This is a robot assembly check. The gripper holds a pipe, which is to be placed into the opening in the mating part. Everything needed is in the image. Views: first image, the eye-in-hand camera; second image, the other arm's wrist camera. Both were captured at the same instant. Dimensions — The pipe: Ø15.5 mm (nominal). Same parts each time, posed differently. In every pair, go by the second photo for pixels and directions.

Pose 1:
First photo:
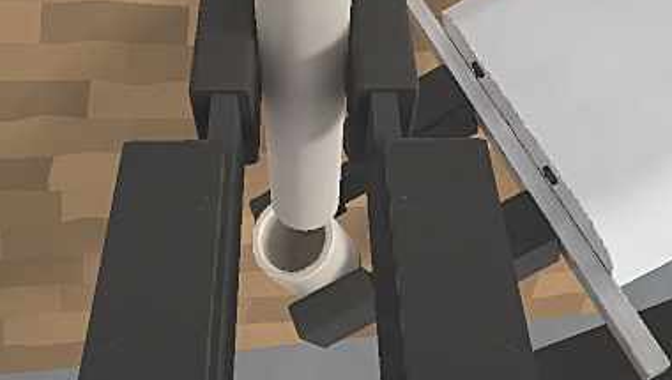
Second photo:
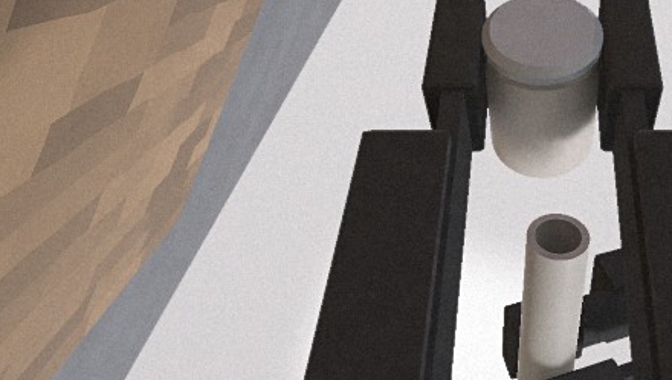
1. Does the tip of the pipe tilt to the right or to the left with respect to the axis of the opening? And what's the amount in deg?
right, 3.0°
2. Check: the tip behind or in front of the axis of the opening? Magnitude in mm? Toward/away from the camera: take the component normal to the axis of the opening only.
in front, 11 mm
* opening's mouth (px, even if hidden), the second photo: (542, 134)
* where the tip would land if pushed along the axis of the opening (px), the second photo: (560, 175)
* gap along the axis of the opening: 27 mm

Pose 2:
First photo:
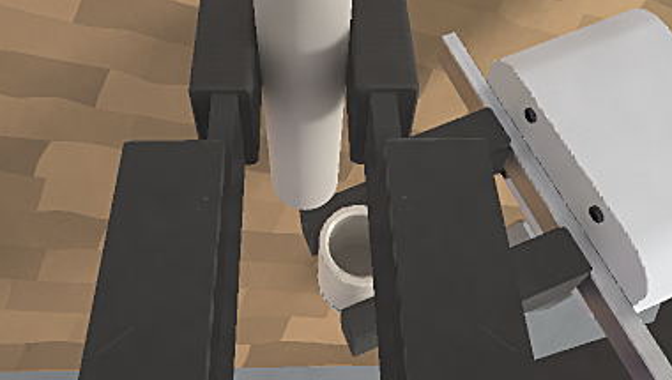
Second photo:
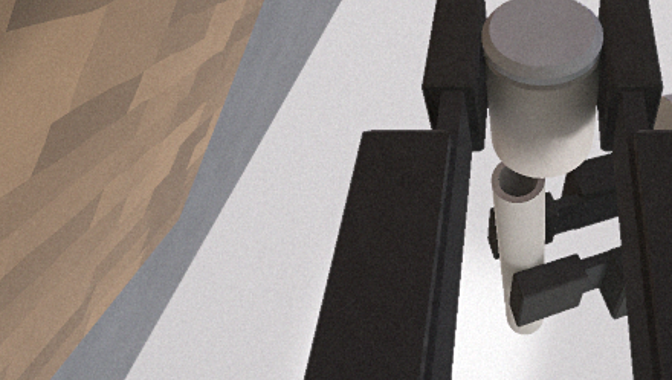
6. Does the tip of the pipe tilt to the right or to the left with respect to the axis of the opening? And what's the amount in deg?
0.0°
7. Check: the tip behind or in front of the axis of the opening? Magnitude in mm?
behind, 14 mm
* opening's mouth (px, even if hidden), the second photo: (542, 134)
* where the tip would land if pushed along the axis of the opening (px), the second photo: (513, 88)
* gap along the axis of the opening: 40 mm

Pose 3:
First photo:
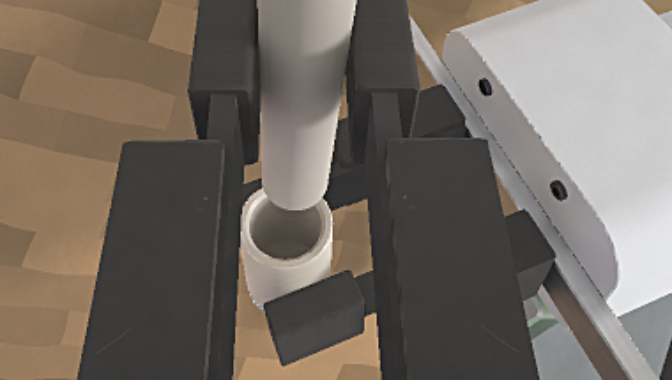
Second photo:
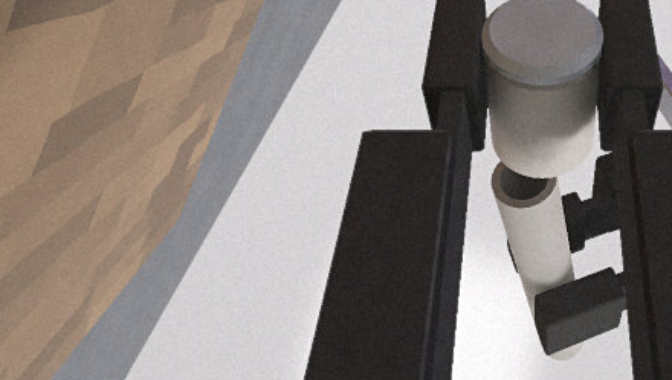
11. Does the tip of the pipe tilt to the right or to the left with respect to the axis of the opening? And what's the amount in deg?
left, 6.3°
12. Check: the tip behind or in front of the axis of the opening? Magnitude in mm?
in front, 4 mm
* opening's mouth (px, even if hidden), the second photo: (542, 134)
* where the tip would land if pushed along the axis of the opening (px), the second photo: (522, 150)
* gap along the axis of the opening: 11 mm

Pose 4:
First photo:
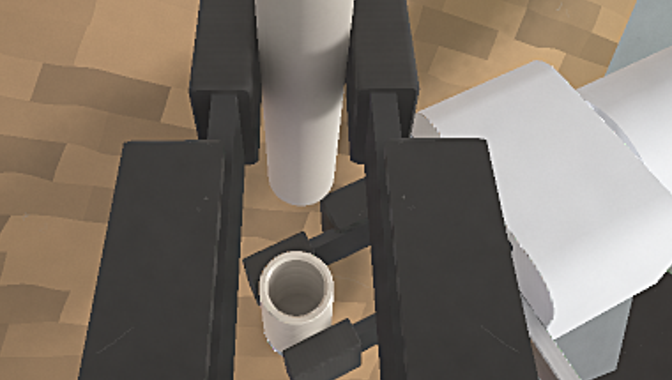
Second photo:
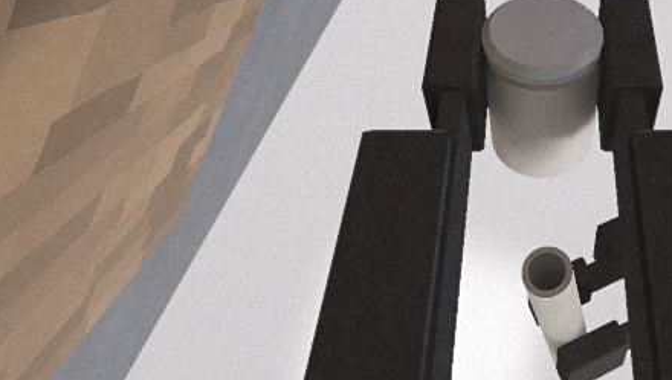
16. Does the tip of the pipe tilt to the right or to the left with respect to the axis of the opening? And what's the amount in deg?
left, 7.1°
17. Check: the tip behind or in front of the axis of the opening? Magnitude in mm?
in front, 2 mm
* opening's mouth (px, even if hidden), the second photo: (542, 134)
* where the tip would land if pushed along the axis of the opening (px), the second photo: (548, 141)
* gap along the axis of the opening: 66 mm

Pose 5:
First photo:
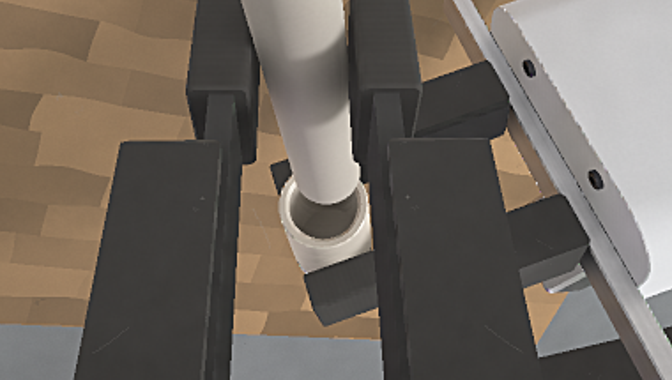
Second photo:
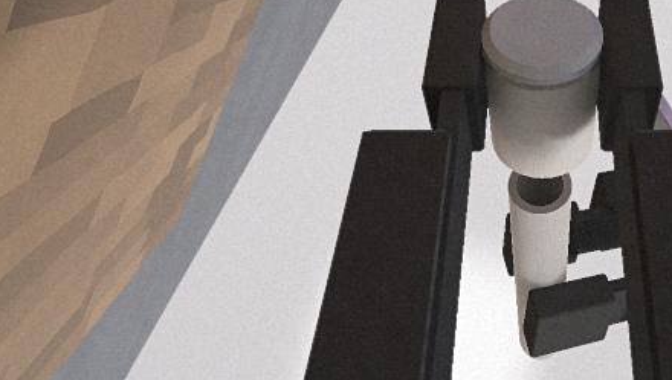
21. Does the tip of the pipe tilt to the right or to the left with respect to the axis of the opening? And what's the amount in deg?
0.0°
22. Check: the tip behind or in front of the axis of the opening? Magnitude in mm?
in front, 3 mm
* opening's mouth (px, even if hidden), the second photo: (542, 134)
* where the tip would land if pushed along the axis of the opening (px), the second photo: (539, 144)
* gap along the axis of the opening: 17 mm

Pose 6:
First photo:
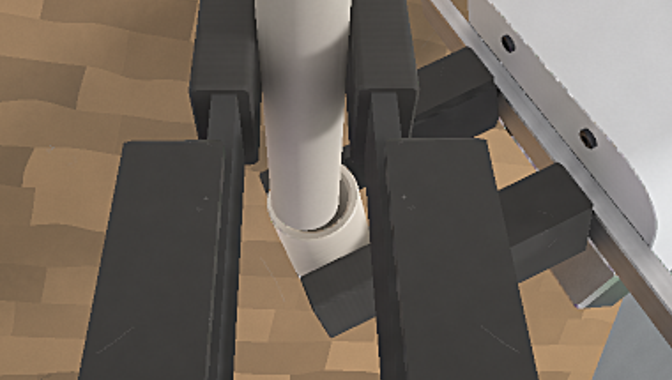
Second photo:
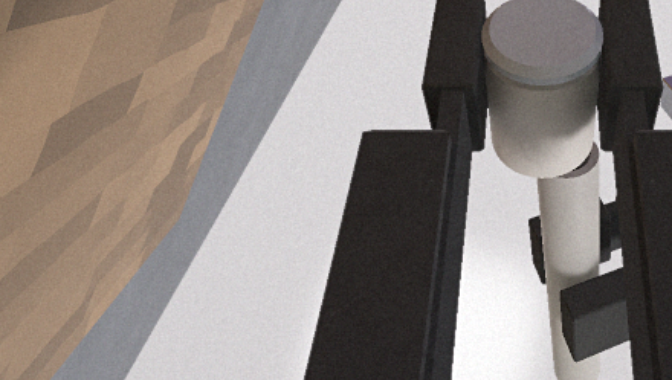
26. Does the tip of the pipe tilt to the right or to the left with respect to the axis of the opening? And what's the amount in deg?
left, 3.6°
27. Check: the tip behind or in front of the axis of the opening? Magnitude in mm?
behind, 2 mm
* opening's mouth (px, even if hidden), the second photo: (542, 134)
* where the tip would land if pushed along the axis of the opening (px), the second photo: (568, 127)
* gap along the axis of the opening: 10 mm
